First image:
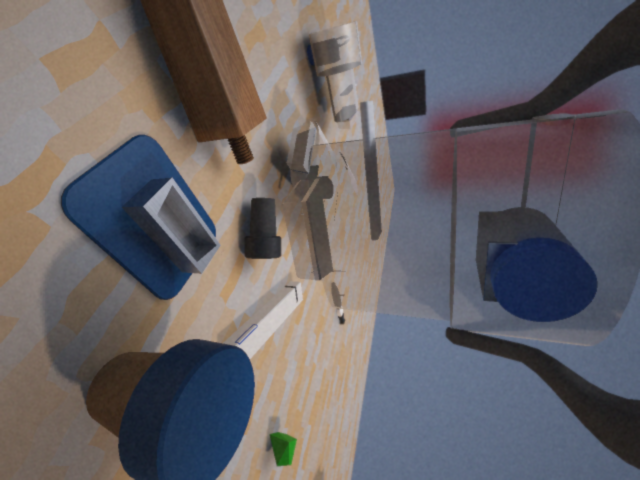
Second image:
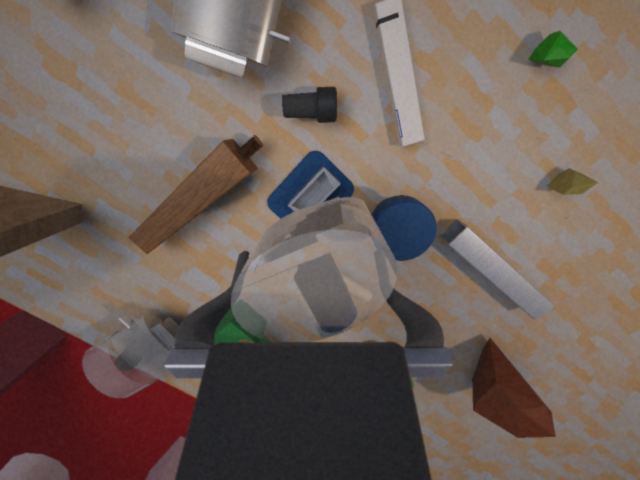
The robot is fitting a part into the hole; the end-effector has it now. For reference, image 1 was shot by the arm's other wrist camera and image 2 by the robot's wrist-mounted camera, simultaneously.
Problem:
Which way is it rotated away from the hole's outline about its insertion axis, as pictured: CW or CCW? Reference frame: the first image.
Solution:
CW
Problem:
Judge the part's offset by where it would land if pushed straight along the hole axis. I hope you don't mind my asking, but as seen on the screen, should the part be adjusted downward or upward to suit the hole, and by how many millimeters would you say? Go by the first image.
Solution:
Upward, 1.9 mm
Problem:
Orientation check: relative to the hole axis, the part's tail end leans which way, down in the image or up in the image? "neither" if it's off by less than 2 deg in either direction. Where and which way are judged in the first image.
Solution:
neither
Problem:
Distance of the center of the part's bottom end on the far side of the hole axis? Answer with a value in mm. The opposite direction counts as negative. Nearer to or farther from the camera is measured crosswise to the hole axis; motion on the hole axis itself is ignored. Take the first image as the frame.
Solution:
-1.9
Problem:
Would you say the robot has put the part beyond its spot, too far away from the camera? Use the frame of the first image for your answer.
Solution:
No
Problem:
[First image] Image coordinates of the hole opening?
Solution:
(187, 228)
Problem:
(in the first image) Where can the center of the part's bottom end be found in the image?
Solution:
(297, 234)
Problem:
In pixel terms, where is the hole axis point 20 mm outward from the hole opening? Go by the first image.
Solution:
(226, 228)
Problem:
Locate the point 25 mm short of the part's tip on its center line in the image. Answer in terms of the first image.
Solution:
(368, 235)
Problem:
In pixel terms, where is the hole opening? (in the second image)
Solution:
(313, 194)
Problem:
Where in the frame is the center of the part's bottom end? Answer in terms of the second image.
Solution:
(315, 218)
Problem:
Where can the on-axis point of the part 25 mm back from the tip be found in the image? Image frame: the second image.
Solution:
(314, 233)
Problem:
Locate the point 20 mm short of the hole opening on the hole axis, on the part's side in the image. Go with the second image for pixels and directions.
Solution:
(313, 201)
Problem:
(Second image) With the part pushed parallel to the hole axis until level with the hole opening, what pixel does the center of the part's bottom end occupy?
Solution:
(316, 197)
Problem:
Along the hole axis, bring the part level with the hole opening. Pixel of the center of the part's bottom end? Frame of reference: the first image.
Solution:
(184, 233)
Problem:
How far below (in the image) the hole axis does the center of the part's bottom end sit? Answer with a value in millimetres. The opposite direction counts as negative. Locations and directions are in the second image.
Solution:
1.8
